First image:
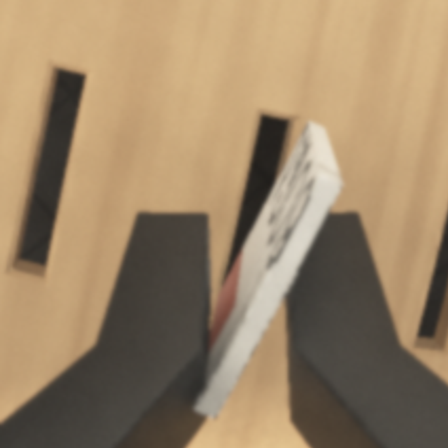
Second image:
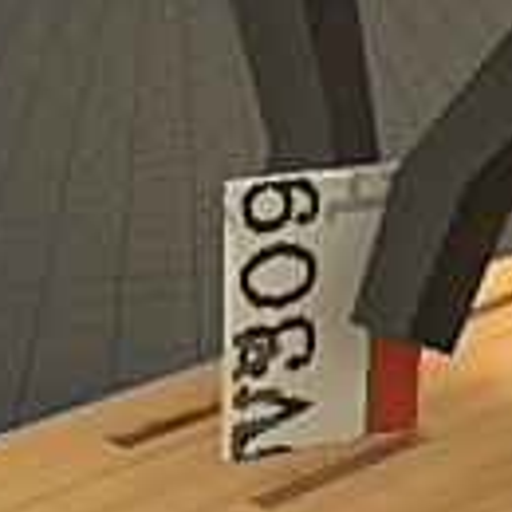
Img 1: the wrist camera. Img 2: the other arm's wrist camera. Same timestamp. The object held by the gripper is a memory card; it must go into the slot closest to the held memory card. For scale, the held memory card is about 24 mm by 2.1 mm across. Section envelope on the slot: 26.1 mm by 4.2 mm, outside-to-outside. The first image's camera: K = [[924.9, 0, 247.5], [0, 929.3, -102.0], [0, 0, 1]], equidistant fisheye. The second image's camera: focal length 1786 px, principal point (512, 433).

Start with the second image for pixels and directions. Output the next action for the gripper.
Tilt the memory card's back end 5.1° left and 2.1° to the far side, pivoting on its leading end. Roll it 13.7° counterclockwise, as seen from its back end. Move the memory card 2.3 mm right. Then guide it straight in.
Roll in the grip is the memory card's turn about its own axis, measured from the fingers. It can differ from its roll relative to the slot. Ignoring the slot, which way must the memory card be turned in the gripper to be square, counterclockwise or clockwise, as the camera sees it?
It must be turned counterclockwise in the gripper.
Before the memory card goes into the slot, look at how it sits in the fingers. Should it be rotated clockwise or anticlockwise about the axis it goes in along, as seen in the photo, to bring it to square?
It should be rotated anticlockwise.
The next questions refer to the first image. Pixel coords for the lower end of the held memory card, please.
(270, 214)
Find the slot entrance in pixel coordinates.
(254, 221)
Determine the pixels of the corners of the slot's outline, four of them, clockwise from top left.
(261, 114), (295, 121), (248, 323), (215, 317)
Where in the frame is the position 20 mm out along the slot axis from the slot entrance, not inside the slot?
(268, 265)
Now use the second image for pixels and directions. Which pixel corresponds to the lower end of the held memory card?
(321, 441)
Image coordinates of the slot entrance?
(343, 464)
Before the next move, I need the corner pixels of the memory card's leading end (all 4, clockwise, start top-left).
(222, 457), (407, 420), (416, 426), (230, 464)
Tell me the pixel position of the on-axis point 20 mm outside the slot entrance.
(333, 300)
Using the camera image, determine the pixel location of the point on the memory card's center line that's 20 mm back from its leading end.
(328, 277)
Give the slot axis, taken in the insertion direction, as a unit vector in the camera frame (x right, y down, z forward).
[0.01, 0.92, 0.40]
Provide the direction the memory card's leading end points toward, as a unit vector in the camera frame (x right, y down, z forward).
[-0.08, 0.90, 0.42]
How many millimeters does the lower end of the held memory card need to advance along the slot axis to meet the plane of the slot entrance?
3.2 mm
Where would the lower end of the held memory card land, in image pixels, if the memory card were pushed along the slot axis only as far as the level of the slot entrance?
(323, 466)
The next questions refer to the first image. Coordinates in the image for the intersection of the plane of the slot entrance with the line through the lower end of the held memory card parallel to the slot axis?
(268, 208)
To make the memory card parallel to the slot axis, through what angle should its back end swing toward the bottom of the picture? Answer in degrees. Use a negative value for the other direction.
-1.3
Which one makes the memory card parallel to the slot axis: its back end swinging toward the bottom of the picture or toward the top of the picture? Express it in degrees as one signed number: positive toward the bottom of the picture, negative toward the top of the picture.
-1.3
